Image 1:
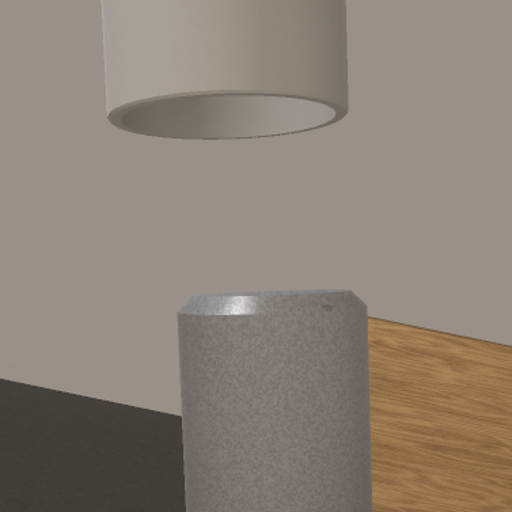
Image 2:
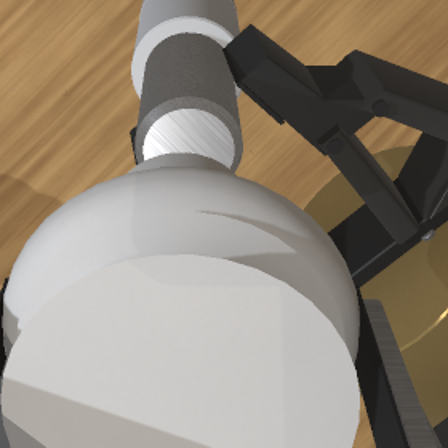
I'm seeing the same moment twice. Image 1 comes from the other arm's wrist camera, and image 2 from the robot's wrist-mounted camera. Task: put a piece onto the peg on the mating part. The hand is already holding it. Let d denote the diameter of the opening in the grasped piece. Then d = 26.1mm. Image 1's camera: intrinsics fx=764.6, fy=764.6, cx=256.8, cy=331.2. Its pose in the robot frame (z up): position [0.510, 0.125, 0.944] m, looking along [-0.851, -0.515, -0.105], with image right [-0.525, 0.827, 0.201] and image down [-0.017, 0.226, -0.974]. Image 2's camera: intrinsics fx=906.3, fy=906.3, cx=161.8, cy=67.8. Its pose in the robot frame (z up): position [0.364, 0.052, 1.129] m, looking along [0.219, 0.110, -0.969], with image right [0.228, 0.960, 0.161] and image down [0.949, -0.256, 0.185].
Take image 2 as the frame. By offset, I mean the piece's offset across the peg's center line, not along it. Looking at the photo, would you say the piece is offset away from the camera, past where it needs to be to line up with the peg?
Yes
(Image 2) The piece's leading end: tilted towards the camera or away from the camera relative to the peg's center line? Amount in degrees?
Towards, 0.2°
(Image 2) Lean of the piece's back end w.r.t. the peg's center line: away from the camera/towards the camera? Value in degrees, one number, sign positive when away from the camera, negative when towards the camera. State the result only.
0.2
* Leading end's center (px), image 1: (228, 119)
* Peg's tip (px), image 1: (271, 292)
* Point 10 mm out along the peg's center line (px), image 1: (268, 213)
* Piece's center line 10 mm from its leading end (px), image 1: (225, 35)
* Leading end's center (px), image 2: (181, 217)
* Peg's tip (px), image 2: (188, 150)
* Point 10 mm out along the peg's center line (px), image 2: (188, 170)
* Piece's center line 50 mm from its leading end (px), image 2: (179, 383)
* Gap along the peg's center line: 21.4 mm
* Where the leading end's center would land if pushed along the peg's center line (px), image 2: (181, 170)
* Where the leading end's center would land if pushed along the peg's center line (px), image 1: (235, 294)
